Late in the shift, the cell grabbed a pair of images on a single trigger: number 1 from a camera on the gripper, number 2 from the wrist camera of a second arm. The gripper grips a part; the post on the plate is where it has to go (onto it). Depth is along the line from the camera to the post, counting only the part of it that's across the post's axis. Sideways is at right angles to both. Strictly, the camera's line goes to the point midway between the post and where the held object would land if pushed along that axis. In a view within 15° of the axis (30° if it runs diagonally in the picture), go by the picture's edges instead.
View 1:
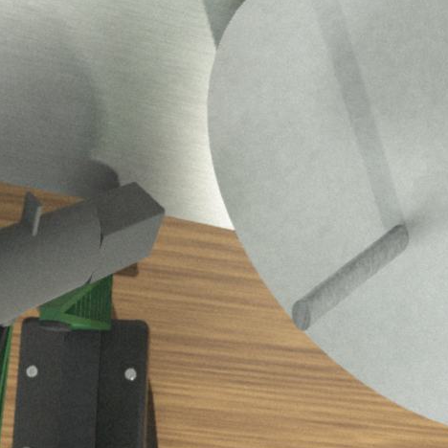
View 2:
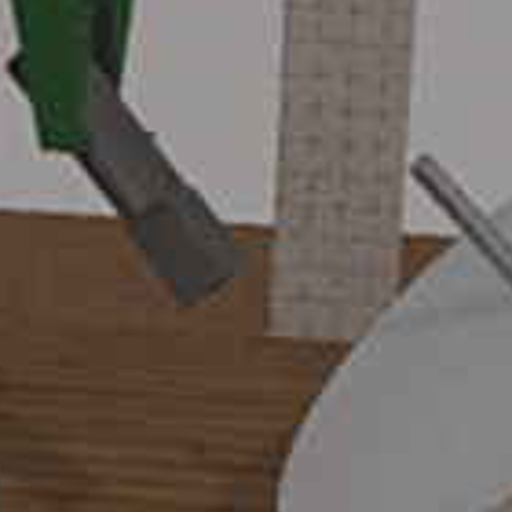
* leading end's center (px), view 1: (142, 219)
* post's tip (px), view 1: (301, 315)
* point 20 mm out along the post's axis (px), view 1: (232, 369)
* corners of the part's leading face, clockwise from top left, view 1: (134, 179), (167, 210), (149, 257), (119, 227)
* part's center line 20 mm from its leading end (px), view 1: (74, 247)
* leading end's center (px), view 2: (219, 284)
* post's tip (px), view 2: (418, 162)
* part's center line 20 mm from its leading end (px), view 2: (155, 201)
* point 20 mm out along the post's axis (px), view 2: (347, 82)
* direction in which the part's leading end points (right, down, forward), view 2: [0.61, 0.79, -0.06]
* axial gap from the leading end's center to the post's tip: 8 mm
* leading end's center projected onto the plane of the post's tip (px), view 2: (247, 313)
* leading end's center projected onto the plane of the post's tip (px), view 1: (167, 204)
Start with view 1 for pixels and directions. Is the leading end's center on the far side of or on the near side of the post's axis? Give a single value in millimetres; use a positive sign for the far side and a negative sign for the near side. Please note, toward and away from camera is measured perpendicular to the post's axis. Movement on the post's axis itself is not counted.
22
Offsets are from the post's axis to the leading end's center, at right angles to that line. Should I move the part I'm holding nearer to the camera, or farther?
I should move it nearer.
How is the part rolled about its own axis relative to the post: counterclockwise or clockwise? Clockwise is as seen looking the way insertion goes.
clockwise
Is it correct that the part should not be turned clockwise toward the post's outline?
Yes
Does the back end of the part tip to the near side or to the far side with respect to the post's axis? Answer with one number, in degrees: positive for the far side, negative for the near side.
-13.4
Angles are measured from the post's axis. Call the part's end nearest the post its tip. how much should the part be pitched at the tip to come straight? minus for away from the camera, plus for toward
+13.4°
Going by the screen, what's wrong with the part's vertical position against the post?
It's high
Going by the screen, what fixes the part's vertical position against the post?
Bring it lower
